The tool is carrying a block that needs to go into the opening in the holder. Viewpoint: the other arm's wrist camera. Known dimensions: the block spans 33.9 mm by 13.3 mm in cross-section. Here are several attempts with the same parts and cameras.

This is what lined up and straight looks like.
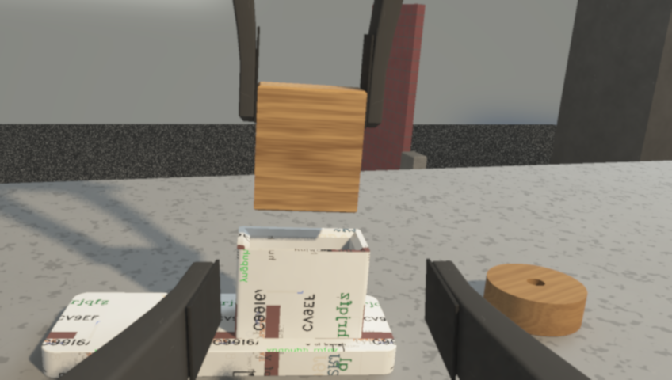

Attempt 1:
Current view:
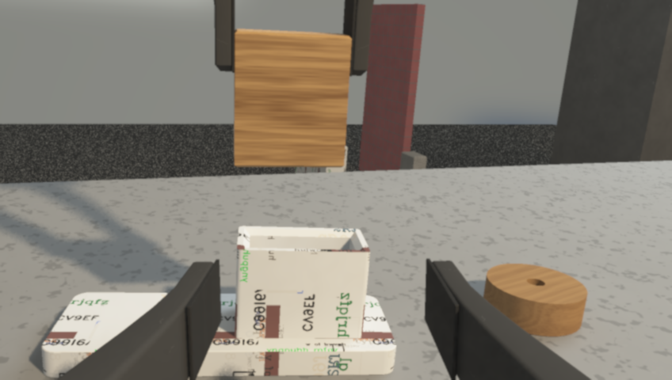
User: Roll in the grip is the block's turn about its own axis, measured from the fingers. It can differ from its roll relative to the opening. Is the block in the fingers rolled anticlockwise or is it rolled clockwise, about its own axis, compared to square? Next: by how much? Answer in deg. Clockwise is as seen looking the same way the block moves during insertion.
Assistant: 0°

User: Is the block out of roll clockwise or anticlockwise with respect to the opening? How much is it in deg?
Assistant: Anticlockwise, 3°

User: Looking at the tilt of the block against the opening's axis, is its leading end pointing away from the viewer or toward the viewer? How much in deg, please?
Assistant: Away, 2°
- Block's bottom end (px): [288, 162]
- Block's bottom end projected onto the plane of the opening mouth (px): [283, 244]
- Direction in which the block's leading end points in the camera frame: [-0.05, 0.95, 0.30]

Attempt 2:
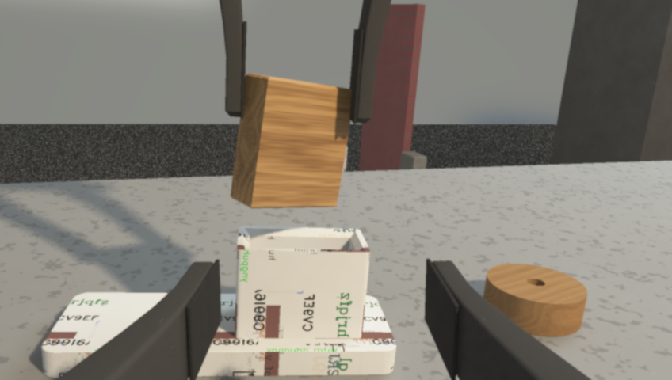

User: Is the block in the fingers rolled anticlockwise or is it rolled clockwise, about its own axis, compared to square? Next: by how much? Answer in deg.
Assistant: Anticlockwise, 31°

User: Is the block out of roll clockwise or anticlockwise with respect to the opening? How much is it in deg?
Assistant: Anticlockwise, 31°

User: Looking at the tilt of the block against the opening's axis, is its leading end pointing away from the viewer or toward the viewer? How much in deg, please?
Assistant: Toward, 4°
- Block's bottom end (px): [284, 203]
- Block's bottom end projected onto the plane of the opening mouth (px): [282, 240]
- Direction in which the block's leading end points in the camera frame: [-0.16, 0.97, 0.18]

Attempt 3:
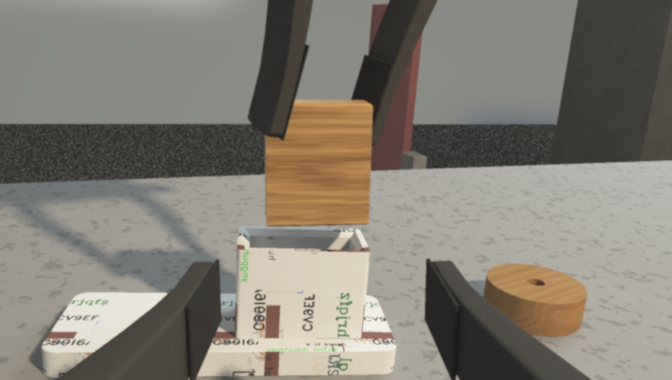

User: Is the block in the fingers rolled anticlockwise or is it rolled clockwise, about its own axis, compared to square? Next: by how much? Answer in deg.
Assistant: Clockwise, 32°

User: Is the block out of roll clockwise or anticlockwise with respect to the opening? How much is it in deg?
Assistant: Anticlockwise, 1°

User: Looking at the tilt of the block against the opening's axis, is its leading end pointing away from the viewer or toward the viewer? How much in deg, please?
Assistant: Toward, 2°
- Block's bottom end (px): [316, 220]
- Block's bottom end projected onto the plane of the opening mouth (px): [315, 239]
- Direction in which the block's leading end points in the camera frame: [-0.02, 0.97, 0.24]

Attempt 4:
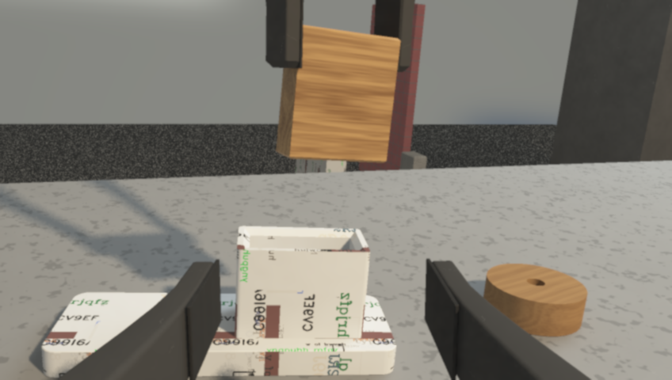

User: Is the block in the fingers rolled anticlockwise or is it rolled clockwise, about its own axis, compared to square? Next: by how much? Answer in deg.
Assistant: Clockwise, 8°

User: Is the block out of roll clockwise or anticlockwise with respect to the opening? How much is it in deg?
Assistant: Anticlockwise, 16°

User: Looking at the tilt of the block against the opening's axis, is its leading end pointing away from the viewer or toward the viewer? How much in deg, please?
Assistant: Toward, 5°
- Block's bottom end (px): [331, 157]
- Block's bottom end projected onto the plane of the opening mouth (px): [325, 240]
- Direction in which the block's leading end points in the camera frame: [-0.10, 0.98, 0.18]

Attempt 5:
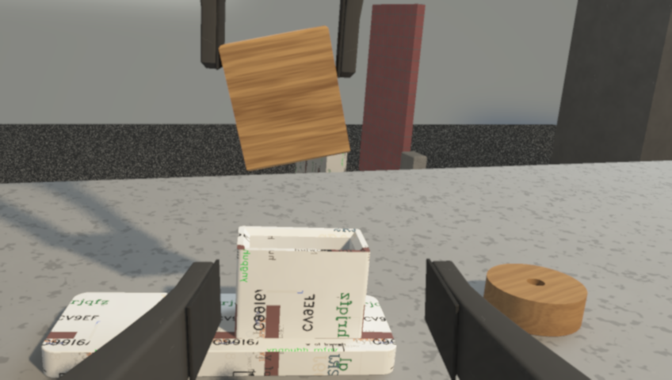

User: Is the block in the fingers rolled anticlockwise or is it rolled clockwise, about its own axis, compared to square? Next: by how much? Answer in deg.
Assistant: 0°

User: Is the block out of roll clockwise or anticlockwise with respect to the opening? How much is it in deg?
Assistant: Clockwise, 4°

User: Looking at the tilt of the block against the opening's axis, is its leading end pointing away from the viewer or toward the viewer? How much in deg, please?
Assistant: Away, 1°
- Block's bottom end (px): [299, 157]
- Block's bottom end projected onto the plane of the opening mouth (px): [294, 236]
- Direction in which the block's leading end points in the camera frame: [0.18, 0.94, 0.29]

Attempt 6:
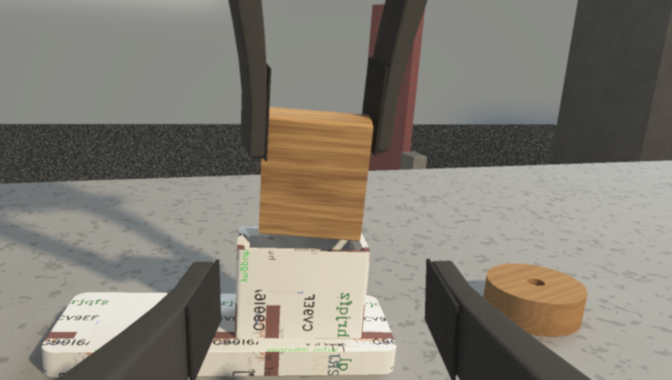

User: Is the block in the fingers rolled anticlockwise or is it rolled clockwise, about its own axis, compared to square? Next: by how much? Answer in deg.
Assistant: Clockwise, 20°

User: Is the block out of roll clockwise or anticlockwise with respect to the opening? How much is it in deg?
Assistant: Clockwise, 7°

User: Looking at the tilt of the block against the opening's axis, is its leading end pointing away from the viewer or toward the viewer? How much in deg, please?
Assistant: Away, 6°
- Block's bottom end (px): [310, 229]
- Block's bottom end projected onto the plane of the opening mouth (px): [309, 238]
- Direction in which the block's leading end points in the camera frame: [-0.08, 0.93, 0.37]

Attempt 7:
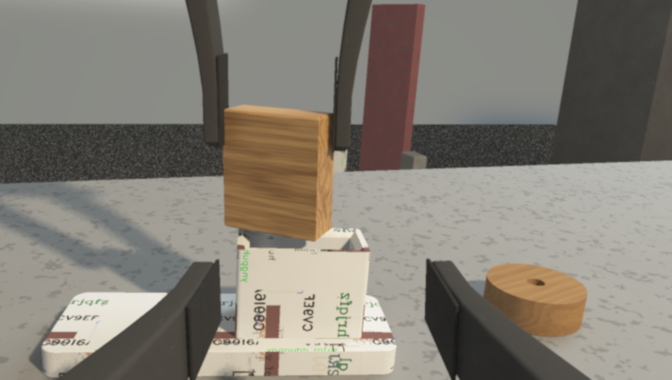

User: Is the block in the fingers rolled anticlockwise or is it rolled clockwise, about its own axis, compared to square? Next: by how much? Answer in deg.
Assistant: Clockwise, 21°

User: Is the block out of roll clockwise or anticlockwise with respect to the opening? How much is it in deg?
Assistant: Clockwise, 29°

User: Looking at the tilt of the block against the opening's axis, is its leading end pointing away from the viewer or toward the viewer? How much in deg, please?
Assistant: 0°
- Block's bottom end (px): [277, 228]
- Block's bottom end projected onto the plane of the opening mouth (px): [277, 237]
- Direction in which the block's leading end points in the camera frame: [-0.03, 0.96, 0.27]
